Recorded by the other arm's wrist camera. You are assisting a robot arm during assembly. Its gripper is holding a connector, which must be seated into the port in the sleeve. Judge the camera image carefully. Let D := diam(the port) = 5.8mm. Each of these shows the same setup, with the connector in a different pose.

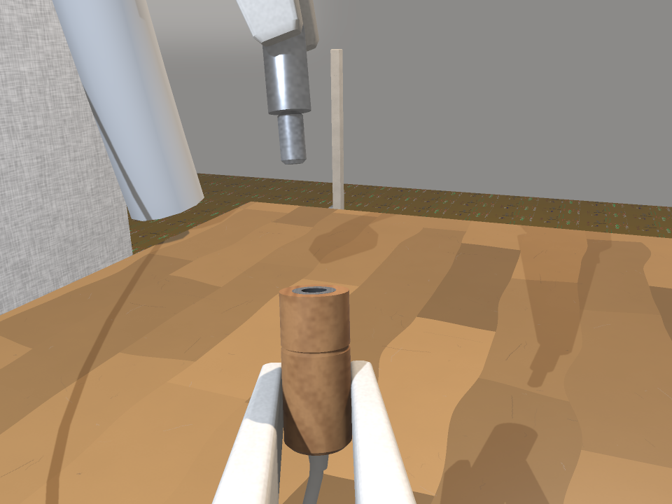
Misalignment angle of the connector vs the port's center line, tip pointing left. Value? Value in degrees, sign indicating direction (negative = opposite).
-3.1

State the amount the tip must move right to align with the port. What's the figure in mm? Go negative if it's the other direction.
+4

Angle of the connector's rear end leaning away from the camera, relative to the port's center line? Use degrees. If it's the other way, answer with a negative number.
+0.9

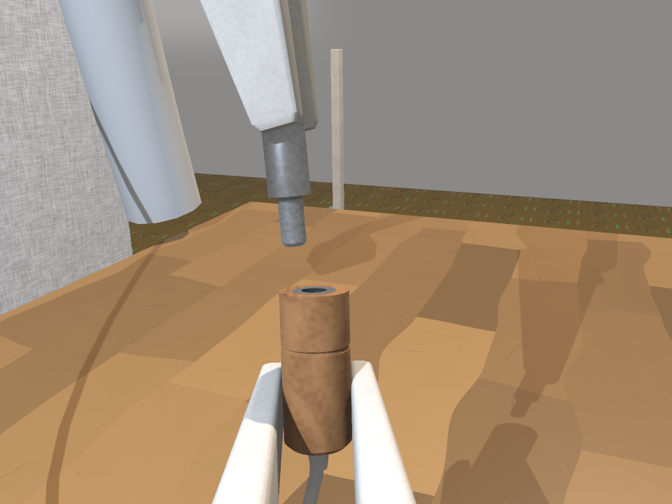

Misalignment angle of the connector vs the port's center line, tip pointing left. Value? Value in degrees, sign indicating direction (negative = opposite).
-3.8

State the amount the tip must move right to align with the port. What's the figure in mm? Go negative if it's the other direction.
+4

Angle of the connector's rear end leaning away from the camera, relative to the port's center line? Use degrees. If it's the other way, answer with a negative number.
-3.0

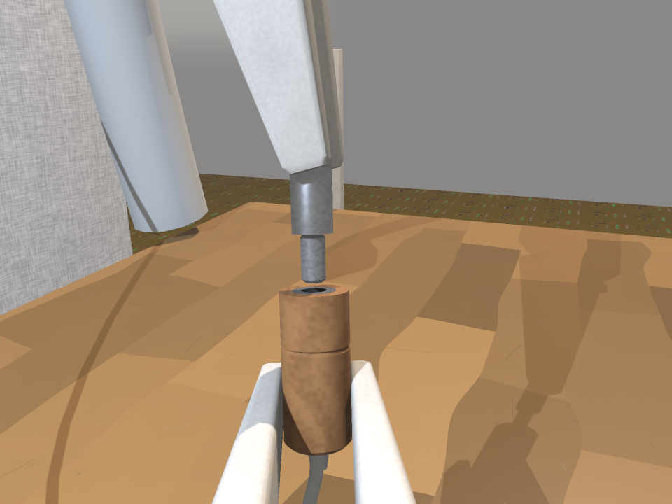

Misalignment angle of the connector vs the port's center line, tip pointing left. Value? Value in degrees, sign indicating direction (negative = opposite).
0.0

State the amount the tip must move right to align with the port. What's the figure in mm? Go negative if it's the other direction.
0

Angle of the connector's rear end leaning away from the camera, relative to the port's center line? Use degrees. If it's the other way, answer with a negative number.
0.0

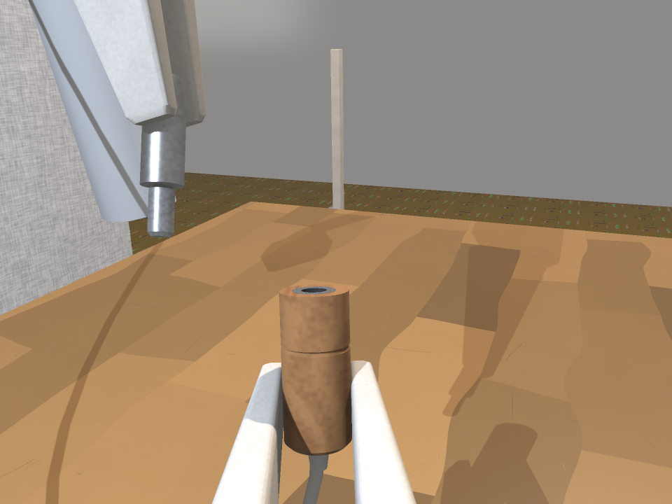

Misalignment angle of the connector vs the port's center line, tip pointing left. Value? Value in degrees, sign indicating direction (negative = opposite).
+3.7

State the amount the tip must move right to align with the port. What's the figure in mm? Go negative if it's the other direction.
+33

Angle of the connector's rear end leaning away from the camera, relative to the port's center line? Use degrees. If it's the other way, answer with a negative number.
+10.4

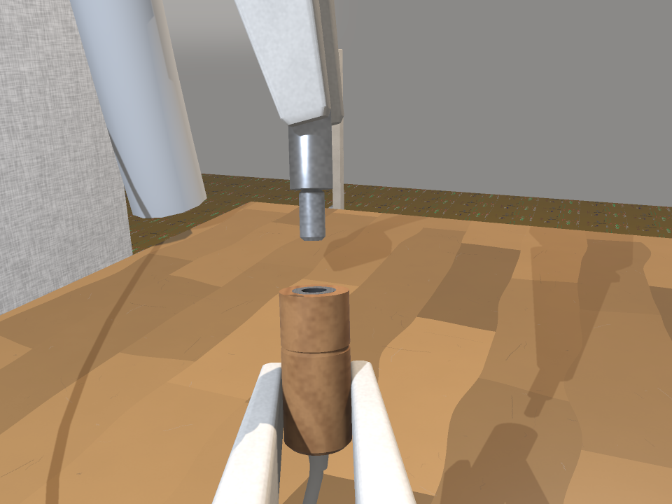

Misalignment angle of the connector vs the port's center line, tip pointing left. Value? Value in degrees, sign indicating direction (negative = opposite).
+0.1

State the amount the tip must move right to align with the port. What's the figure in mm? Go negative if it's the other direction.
0

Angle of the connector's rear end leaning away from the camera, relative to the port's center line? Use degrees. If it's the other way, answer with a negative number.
+3.4

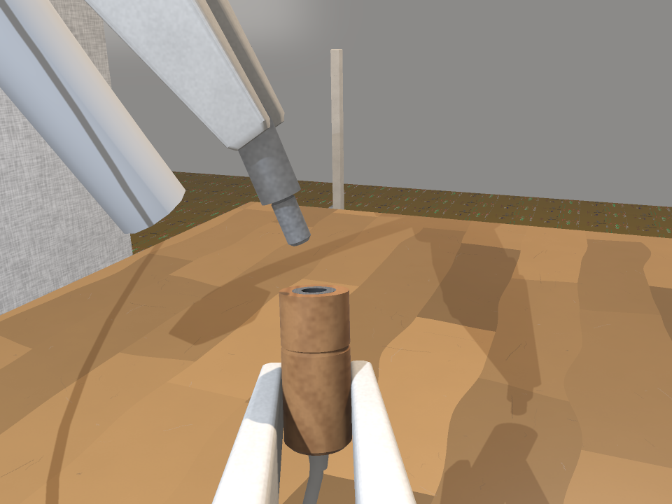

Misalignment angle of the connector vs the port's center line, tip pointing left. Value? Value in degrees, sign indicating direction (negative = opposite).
-20.9

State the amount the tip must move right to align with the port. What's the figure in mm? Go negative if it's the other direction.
+3

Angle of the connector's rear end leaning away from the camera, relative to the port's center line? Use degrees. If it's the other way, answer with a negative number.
-6.9
